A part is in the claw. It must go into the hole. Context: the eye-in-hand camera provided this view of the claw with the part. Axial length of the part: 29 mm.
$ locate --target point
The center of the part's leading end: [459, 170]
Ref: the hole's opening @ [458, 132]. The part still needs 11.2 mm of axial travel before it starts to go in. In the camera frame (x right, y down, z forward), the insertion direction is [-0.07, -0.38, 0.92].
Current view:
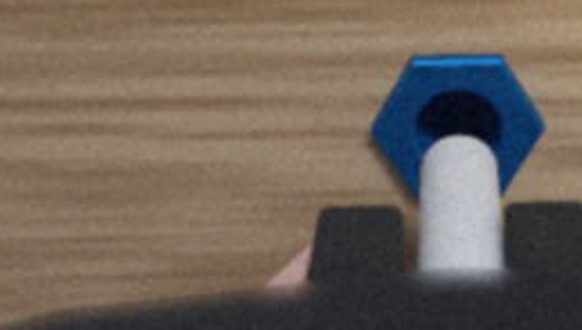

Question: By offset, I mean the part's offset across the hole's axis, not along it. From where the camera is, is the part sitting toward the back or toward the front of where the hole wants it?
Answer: front
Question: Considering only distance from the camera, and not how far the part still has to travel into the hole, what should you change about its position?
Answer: Move it farther from the camera
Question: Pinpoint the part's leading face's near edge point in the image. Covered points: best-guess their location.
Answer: [458, 136]
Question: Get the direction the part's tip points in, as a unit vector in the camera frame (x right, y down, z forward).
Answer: [-0.06, -0.38, 0.92]
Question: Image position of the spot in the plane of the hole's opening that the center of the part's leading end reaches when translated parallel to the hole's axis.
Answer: [457, 125]
